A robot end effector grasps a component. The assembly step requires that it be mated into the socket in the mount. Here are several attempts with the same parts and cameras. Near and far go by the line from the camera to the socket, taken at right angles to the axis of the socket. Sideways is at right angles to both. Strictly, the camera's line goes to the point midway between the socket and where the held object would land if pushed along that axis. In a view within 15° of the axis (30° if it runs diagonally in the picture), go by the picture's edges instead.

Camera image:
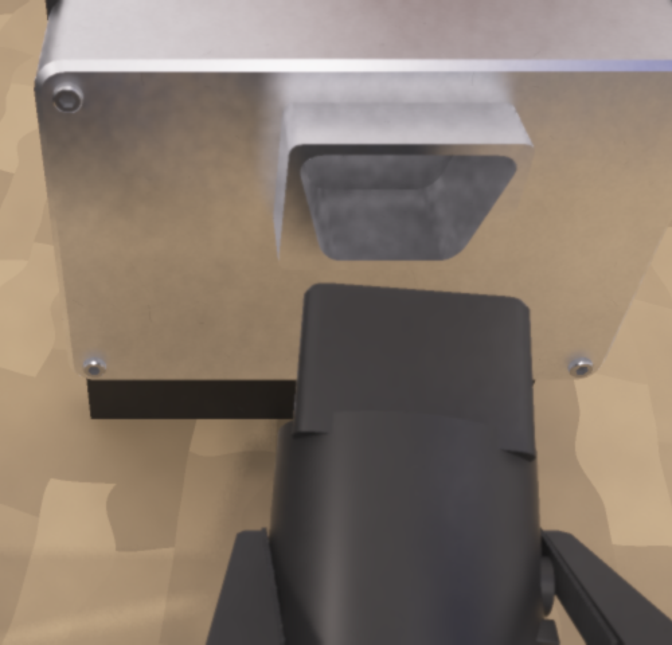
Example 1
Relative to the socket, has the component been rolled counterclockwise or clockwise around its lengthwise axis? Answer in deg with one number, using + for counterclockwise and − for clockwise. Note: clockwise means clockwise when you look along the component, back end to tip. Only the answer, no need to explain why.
+3
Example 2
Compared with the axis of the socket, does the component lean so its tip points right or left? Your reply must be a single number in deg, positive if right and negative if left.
+14
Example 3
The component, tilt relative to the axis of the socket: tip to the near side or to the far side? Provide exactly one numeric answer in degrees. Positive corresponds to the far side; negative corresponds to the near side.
-16
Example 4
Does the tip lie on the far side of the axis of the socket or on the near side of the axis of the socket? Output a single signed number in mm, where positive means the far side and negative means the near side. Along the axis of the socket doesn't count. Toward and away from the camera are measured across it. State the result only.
+7
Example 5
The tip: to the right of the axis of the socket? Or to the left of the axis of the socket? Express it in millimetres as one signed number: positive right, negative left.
-3
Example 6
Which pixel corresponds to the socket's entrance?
(400,210)
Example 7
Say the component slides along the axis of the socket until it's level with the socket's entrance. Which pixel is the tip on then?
(389,248)
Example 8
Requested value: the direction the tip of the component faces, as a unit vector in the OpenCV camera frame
[0.13, -0.89, 0.44]

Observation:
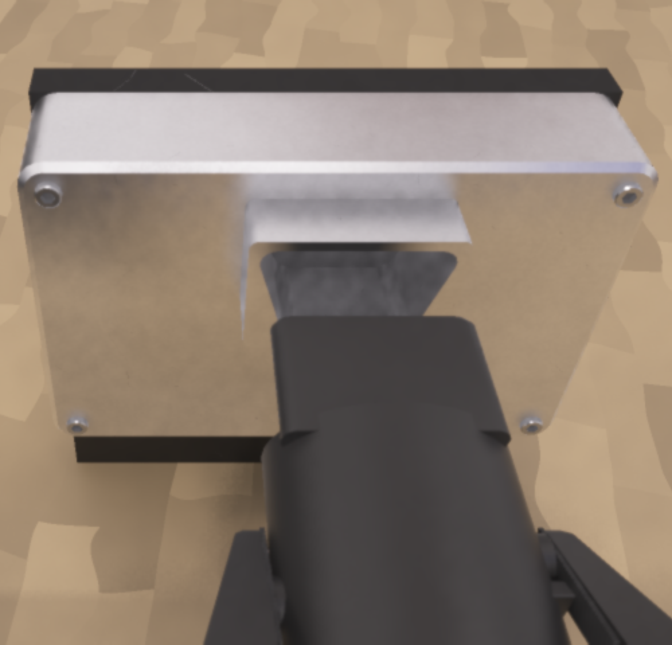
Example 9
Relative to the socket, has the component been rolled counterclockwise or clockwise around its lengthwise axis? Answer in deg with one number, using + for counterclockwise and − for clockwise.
0
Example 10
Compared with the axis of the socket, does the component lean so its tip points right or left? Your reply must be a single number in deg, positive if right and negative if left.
0
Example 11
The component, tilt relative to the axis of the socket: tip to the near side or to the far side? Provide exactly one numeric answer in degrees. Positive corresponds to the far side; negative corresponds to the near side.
0
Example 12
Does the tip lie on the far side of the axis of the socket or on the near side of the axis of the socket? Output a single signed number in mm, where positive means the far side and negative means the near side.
0
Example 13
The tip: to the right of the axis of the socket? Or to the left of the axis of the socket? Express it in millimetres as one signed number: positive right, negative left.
0
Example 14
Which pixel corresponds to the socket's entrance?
(352,297)
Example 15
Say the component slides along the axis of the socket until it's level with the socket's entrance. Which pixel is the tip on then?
(352,297)
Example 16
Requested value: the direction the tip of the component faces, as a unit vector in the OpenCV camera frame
[0.00, -0.70, 0.71]
